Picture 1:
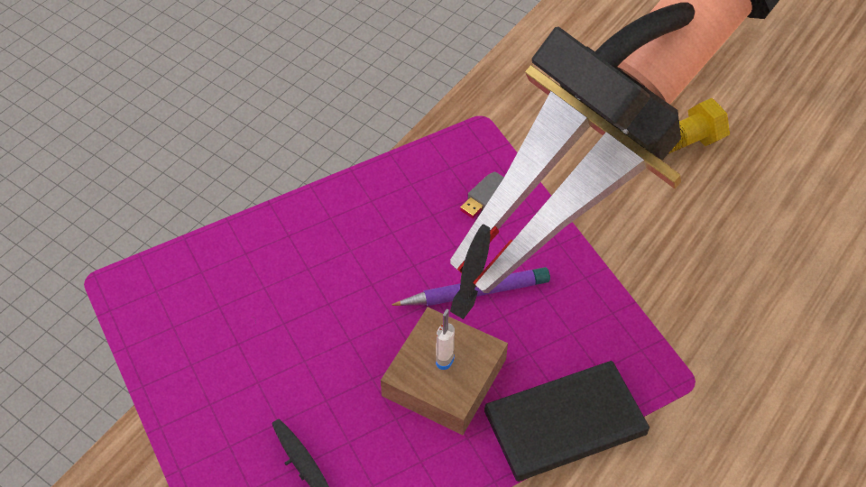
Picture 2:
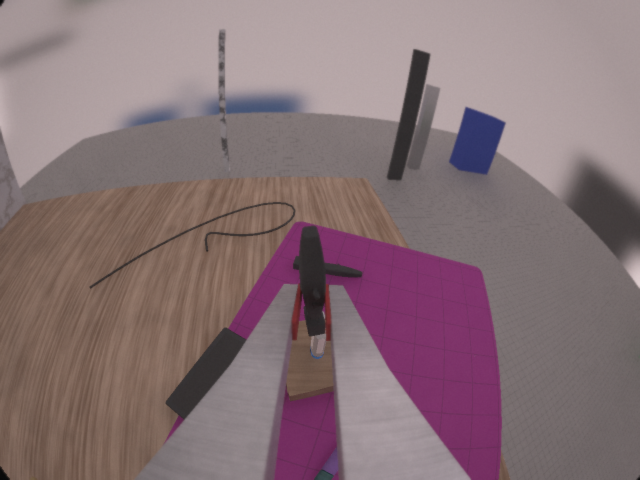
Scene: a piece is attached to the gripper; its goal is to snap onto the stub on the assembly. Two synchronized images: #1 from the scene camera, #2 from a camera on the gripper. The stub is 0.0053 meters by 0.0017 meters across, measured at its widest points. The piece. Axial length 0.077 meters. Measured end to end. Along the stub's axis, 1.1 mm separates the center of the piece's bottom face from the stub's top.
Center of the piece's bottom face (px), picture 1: [462, 308]
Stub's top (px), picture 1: [445, 312]
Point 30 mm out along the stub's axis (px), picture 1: [446, 284]
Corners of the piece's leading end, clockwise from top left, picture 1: [460, 296], [474, 304], [463, 319], [449, 311]
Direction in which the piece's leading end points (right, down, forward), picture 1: [-0.13, 0.61, 0.78]
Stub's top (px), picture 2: [323, 315]
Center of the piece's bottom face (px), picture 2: [314, 325]
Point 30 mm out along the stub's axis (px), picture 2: [328, 284]
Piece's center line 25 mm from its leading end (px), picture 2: [313, 305]
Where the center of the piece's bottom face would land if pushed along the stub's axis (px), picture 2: [314, 326]
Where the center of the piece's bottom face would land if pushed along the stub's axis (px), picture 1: [461, 309]
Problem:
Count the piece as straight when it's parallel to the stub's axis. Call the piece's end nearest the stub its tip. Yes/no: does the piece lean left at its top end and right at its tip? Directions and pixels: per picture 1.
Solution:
no
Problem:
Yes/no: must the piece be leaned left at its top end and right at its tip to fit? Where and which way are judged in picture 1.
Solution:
yes
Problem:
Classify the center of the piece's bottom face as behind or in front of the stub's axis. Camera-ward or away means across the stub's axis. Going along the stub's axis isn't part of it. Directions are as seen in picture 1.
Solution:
Behind
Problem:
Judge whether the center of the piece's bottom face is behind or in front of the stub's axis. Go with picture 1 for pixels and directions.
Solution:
Behind
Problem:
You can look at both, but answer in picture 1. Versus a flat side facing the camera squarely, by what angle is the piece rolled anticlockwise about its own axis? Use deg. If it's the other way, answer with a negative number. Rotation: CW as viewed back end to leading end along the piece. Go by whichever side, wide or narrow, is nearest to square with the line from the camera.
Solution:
-18
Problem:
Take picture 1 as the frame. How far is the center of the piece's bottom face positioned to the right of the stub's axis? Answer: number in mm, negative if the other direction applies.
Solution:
9.5
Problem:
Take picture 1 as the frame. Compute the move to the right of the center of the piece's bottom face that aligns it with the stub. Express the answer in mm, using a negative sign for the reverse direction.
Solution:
-9.5
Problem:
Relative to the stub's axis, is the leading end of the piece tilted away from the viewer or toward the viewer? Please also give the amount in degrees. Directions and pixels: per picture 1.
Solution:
1° toward
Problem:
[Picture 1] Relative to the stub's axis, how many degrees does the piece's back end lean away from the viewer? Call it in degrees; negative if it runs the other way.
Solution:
1
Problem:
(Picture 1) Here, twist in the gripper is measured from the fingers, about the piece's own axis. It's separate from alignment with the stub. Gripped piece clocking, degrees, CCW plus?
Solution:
+13°
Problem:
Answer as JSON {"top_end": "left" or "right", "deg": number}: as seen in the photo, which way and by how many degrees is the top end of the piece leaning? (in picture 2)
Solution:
{"top_end": "left", "deg": 4}
